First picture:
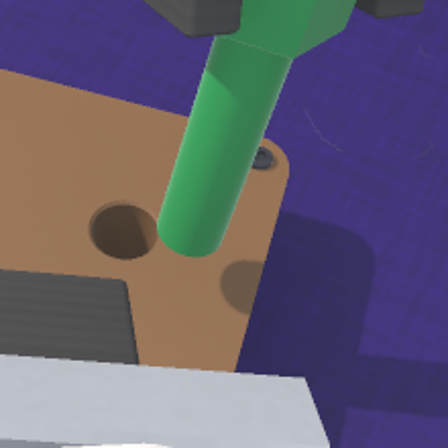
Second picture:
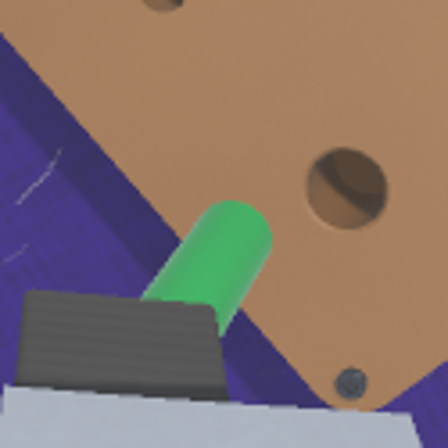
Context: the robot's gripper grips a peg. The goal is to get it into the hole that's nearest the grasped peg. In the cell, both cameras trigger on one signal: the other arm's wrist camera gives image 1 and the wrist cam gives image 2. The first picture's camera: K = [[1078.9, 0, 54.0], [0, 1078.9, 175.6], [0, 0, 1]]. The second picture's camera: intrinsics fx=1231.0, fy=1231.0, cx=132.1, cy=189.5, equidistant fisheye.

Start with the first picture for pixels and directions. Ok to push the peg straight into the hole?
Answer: No. Tilt the peg's rear end 6.5° to the left and 4.9° toward the viewer, pivoting on its tip. Move the peg 10 mm to the left and 7 mm away from the viewer. Then push it straight in.
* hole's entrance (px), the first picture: [125, 229]
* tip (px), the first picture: [189, 230]
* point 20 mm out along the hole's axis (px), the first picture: [131, 153]
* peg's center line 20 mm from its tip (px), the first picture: [221, 139]
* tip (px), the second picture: [234, 236]
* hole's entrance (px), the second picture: [344, 191]
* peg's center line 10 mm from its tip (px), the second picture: [212, 271]
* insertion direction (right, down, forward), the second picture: [0.35, -0.25, 0.90]
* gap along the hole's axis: 12 mm
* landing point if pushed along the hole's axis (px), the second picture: [259, 210]
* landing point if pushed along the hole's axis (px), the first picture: [182, 275]

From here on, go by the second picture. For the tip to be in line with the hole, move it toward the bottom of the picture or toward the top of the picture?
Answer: up

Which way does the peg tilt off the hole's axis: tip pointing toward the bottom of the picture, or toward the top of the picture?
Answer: up

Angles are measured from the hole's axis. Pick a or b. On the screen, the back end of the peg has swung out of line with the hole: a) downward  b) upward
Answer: a

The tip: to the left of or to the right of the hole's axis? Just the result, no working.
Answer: left

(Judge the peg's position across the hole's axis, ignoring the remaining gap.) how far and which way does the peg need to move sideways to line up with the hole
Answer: 12 mm right
